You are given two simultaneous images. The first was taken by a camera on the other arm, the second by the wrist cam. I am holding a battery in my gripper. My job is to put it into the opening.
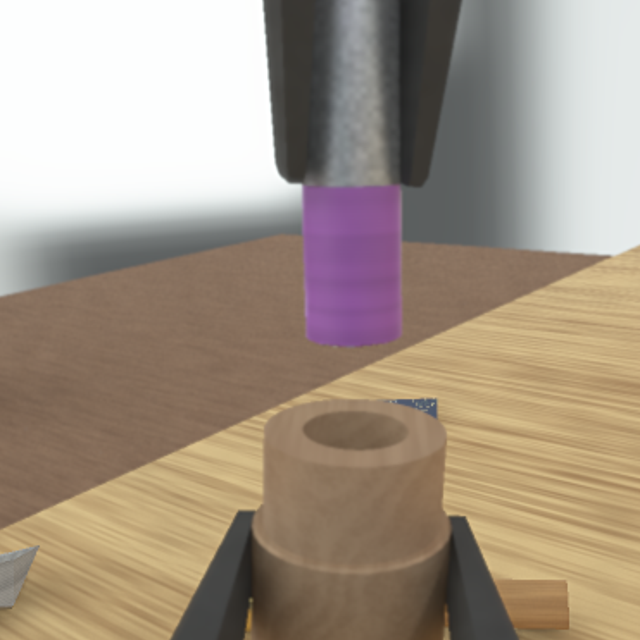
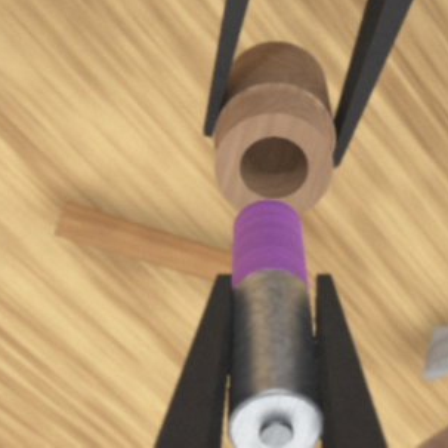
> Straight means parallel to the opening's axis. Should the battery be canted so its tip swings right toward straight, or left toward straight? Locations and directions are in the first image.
Left
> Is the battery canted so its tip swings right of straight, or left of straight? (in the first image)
Right
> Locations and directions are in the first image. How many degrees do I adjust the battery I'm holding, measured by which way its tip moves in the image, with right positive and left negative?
-3.1°
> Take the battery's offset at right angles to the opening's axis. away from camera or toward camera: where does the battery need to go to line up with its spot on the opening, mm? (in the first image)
toward camera, 7.9 mm
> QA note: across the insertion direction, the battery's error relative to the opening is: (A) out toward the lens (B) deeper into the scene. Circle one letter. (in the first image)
B
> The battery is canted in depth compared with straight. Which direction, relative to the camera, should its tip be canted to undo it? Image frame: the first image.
Away from the camera
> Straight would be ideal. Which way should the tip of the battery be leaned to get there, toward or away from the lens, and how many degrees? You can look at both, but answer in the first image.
Away from the lens, 2.0°
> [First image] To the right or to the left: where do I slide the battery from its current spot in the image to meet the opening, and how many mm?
To the right, 0.8 mm
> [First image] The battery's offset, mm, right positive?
-0.8 mm
